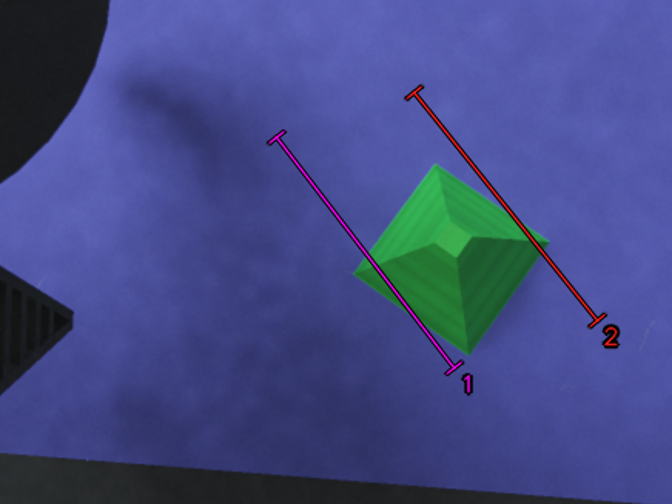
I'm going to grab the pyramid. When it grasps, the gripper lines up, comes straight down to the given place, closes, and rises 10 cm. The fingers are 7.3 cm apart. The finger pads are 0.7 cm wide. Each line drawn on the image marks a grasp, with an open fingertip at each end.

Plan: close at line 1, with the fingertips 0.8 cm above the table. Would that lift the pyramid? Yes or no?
No
